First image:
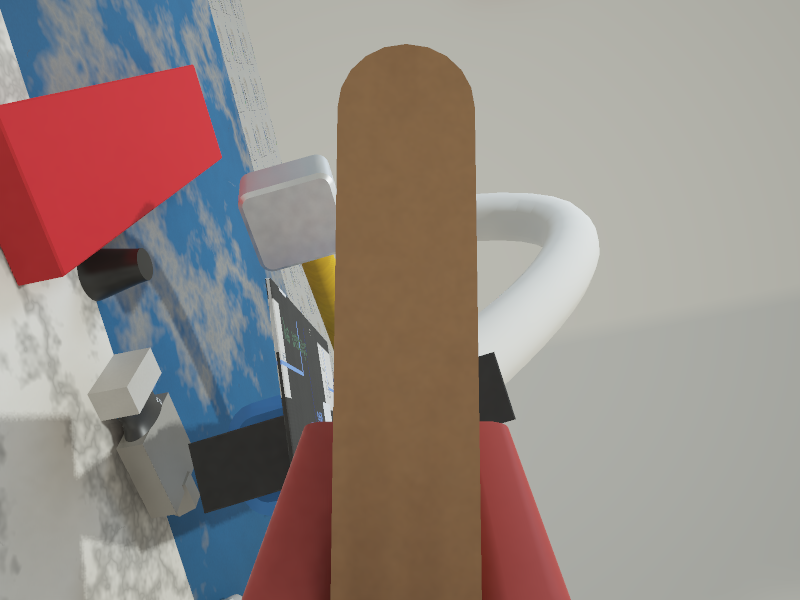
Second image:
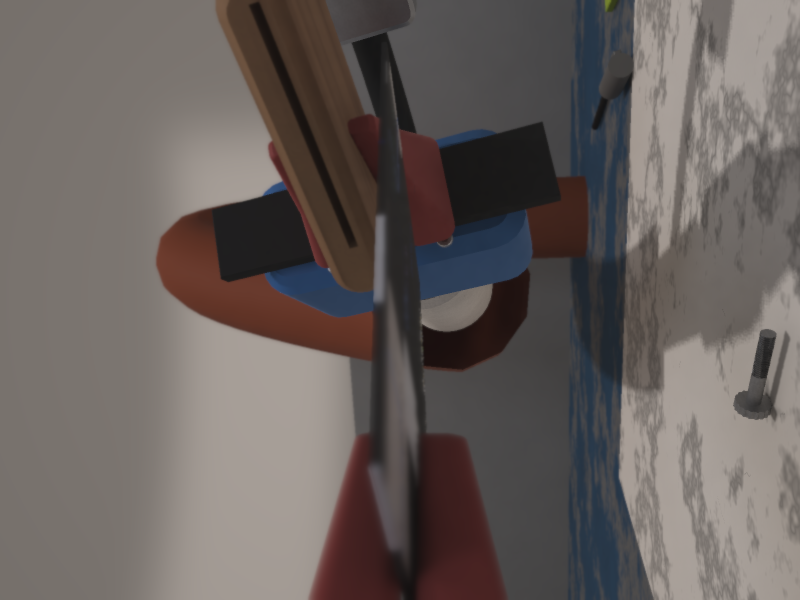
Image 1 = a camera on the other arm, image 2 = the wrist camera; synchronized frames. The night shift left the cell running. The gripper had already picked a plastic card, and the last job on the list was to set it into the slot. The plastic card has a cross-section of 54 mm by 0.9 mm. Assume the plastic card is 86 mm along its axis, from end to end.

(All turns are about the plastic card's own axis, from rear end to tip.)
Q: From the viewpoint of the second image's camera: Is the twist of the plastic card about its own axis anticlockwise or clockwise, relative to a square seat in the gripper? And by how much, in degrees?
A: Anticlockwise, 7 deg
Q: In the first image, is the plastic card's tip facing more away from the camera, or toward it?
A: Toward
